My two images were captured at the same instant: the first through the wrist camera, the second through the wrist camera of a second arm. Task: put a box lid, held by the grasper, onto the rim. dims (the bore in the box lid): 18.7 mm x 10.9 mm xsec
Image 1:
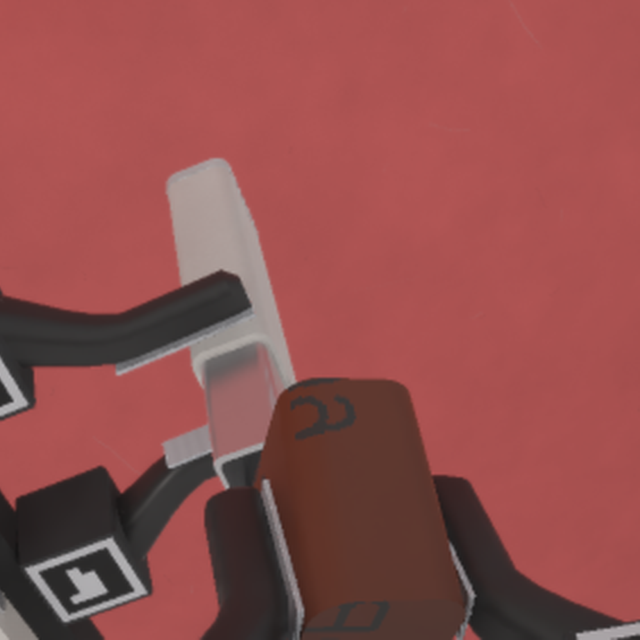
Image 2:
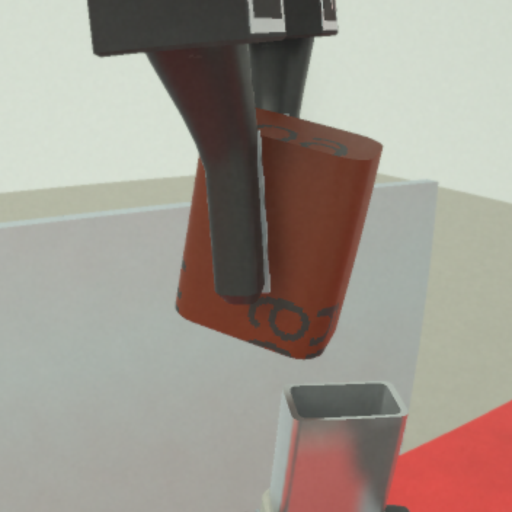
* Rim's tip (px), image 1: [269, 492]
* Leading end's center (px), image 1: [328, 445]
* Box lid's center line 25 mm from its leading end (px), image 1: [359, 624]
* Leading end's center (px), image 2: [256, 318]
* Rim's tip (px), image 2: [345, 400]
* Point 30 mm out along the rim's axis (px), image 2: [371, 205]
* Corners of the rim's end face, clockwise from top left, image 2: [280, 384], [390, 380], [411, 415], [293, 421]
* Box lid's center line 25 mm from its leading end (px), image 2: [289, 162]
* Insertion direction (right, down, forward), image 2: [0.00, 0.93, 0.36]
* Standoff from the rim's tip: 8.7 mm
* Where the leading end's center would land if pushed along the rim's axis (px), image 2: [252, 367]
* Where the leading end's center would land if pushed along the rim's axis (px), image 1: [316, 400]
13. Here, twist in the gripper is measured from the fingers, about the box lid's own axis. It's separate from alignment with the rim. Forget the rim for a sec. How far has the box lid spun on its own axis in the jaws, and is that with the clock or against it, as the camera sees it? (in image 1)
3.8 degrees with the clock
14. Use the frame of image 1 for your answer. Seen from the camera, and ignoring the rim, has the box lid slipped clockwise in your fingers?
Yes
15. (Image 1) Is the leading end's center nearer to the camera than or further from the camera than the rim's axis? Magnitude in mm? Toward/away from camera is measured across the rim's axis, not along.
Nearer, 13.9 mm
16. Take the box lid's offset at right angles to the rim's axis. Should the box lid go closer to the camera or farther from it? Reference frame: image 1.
Farther
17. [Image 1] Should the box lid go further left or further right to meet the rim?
left
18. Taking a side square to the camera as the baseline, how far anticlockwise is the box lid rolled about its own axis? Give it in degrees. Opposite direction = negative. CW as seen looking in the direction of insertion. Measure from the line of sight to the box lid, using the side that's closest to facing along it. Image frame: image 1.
-19.8
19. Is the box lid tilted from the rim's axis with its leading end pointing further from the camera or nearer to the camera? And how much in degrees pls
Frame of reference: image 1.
Nearer, 7.3 degrees
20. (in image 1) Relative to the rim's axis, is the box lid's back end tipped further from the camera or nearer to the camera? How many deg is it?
Further, 7.3 degrees
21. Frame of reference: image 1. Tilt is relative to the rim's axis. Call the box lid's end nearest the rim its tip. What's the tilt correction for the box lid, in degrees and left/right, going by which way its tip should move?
3.2° left
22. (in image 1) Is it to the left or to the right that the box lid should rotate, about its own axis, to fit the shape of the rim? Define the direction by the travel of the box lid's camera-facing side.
Left
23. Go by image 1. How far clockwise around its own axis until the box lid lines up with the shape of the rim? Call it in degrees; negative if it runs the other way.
-28.4
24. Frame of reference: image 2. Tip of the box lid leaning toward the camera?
No
